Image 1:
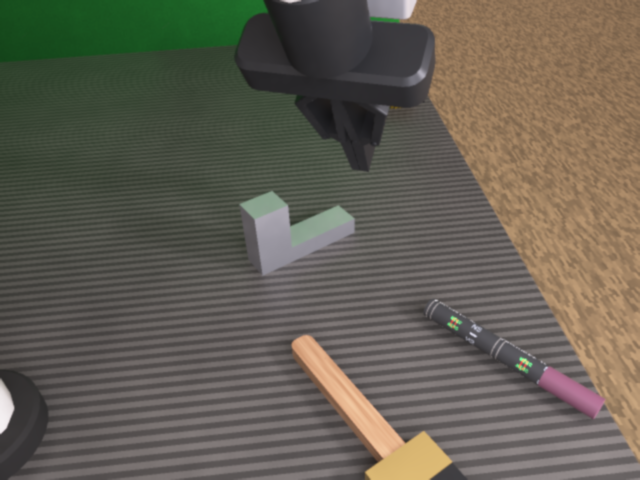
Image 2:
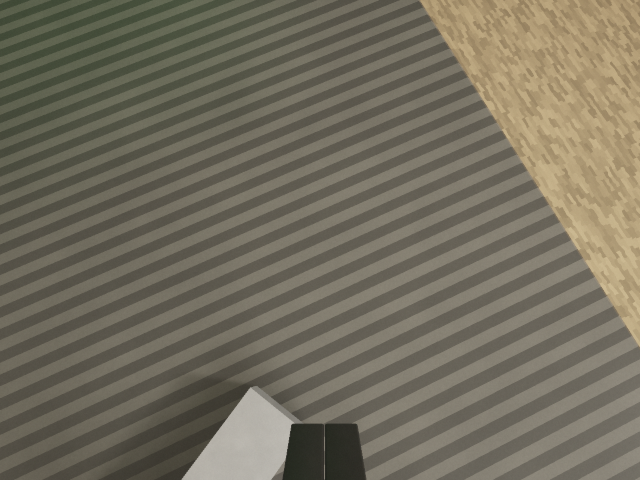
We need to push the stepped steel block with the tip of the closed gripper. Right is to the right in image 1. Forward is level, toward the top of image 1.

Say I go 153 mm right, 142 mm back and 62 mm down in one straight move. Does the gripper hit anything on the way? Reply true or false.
false
